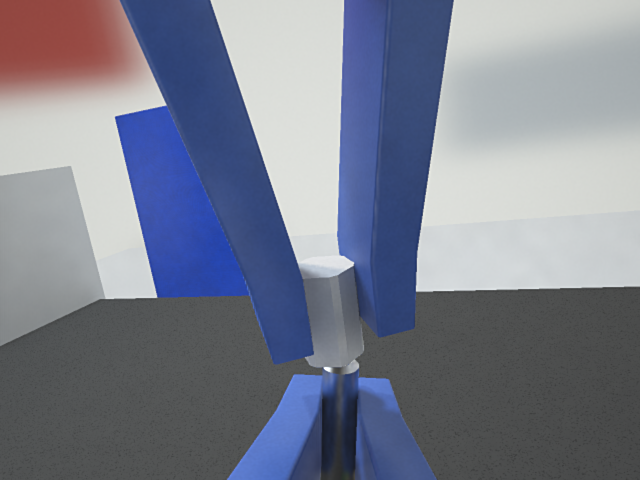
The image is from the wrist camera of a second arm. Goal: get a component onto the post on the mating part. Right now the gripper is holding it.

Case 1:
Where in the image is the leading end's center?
(333, 352)
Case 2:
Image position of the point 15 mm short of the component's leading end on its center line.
(324, 293)
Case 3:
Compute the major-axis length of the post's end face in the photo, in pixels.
24
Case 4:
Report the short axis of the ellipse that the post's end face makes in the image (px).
12
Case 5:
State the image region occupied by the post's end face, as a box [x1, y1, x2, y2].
[328, 353, 353, 365]
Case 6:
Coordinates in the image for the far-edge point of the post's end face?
(341, 353)
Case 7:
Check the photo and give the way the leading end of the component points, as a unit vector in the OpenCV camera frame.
[0.13, 0.95, 0.29]
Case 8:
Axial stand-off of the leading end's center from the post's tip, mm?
4 mm
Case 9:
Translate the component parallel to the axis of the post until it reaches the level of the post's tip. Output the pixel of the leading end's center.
(332, 368)
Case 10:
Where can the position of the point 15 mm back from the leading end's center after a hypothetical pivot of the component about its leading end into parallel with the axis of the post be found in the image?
(334, 291)
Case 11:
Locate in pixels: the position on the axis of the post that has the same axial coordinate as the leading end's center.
(341, 343)
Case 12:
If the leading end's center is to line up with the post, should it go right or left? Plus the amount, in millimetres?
2 mm right
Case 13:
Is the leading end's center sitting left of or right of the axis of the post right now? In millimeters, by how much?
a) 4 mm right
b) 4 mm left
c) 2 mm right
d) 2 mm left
d
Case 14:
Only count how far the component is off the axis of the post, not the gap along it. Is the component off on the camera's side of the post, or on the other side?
the camera's side
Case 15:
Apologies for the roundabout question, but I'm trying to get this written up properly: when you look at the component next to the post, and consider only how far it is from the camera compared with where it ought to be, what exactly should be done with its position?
Move it farther from the camera
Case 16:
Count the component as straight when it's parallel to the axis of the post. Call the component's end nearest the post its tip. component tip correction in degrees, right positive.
-8
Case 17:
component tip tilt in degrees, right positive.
8
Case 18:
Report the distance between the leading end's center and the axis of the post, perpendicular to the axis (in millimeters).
5
